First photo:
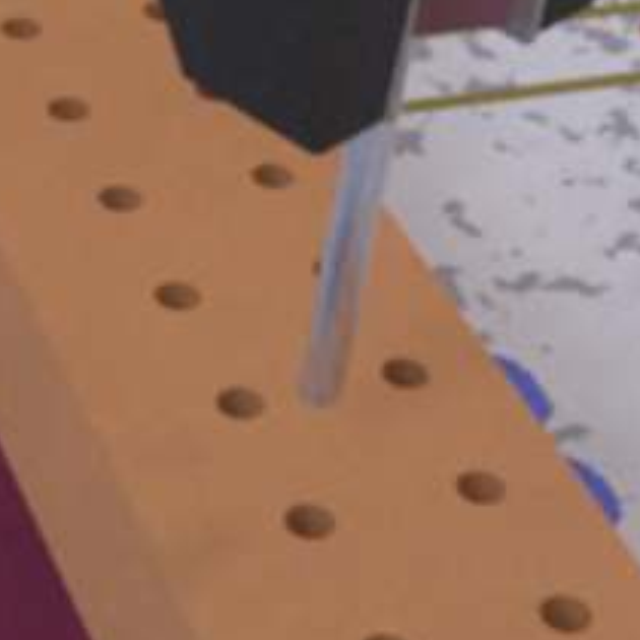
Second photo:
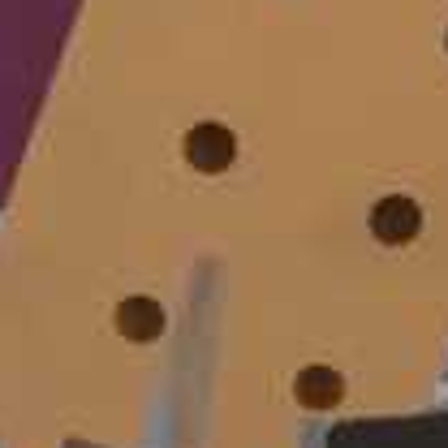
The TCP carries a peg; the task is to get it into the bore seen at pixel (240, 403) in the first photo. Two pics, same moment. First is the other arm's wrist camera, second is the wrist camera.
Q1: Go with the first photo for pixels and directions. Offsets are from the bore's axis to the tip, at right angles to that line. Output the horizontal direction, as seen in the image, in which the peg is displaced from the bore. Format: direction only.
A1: right

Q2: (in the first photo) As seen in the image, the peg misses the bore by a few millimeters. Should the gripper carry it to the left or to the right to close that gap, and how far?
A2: To the left, 7.2 mm

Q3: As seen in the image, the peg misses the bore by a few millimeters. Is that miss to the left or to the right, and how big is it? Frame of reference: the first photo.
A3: To the right, 7.2 mm

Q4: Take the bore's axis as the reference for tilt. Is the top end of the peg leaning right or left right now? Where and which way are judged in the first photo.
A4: Right

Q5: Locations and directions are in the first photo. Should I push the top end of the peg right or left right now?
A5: Left

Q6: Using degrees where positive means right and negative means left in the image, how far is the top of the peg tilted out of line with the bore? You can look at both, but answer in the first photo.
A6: 2°

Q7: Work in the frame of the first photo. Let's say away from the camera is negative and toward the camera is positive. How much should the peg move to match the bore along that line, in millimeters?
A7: -5.8 mm

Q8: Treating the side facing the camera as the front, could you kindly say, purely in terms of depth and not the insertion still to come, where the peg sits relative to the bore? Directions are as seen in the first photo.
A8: In front of it
